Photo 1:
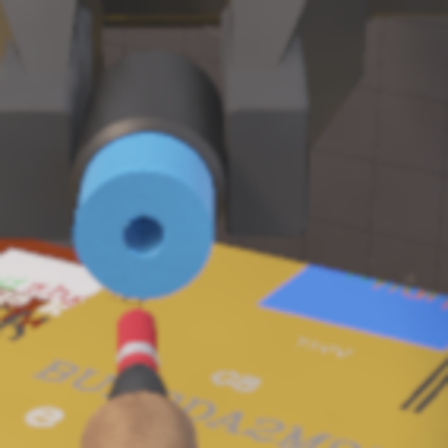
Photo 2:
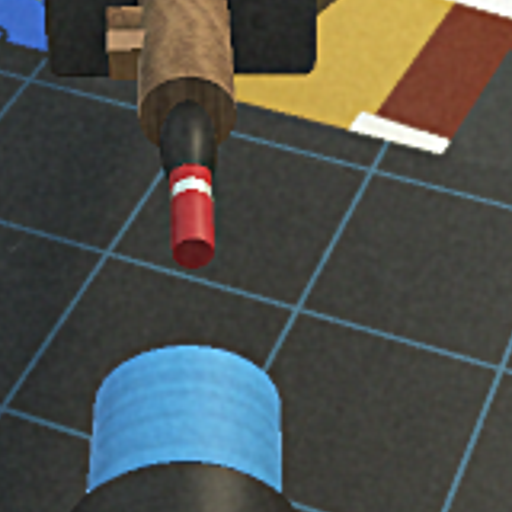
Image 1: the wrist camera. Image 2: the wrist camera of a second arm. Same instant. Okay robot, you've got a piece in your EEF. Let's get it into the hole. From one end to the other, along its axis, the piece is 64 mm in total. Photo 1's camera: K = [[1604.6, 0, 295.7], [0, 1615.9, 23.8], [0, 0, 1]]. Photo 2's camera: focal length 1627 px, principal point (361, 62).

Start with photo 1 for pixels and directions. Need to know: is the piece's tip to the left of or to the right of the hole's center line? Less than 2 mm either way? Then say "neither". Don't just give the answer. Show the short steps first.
Tip at (136, 325), hole at (143, 235)
Gap along the axis ≈ 18.8 mm
Pushed straight in, it lands at (143, 244)
Its miss has a component of 0.9 px right
Scale that way ≈ 9.4 px/mm
Offset = 0.9 / 9.4 = 0.1 mm
Answer: neither
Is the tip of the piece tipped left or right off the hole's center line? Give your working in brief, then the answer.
Tip at (136, 325)
10 mm back along its center line: (137, 380)
If it were straight, that would be at (131, 376)
The difference has a component of 6.3 px right
At about 11.19 px/mm, that's 6.3 / 11.19 = 0.6 mm
Its tail end leans asin(0.6 / 10) = 3° that way, so its tip points left
Answer: Left
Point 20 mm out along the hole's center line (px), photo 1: (135, 321)
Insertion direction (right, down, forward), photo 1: [-0.05, -0.28, 0.96]
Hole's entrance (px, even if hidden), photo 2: (187, 408)
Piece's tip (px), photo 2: (193, 253)
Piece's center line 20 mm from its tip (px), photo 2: (187, 118)
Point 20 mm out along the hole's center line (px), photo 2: (193, 235)
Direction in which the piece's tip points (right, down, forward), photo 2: [0.11, 0.58, -0.81]
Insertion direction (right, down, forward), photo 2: [0.06, 0.61, -0.79]
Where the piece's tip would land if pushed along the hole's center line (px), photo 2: (188, 417)
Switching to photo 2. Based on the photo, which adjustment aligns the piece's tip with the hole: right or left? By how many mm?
0.1 mm left
